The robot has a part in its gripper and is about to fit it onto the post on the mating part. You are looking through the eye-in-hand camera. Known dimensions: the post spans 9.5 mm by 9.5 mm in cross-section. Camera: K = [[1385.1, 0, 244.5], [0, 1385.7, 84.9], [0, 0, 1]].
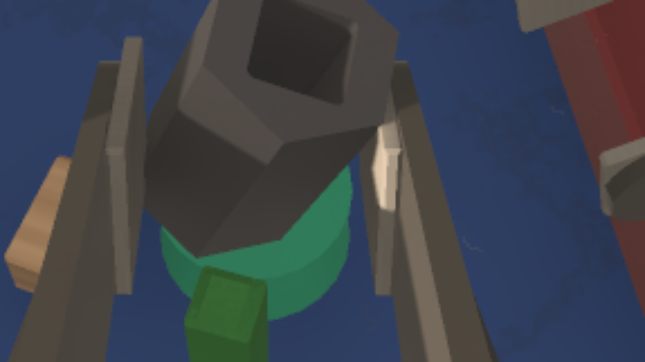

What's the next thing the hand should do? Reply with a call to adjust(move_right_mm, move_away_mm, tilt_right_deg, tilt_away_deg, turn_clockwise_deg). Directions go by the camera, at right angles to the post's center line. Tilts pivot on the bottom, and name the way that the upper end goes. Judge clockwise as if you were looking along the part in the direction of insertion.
adjust(0.0, -0.1, -17, 7, 6)
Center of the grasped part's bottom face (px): [214, 177]
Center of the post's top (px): [225, 297]
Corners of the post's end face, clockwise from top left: [206, 265], [260, 279], [243, 330], [189, 315]
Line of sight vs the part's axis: 28°
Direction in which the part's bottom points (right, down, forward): [-0.28, 0.44, 0.85]
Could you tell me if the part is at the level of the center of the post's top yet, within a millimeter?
No
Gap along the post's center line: 0.0346 m
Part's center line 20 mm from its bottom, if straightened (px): [206, 85]
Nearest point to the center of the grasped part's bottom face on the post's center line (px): [214, 177]
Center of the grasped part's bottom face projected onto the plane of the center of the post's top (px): [225, 297]
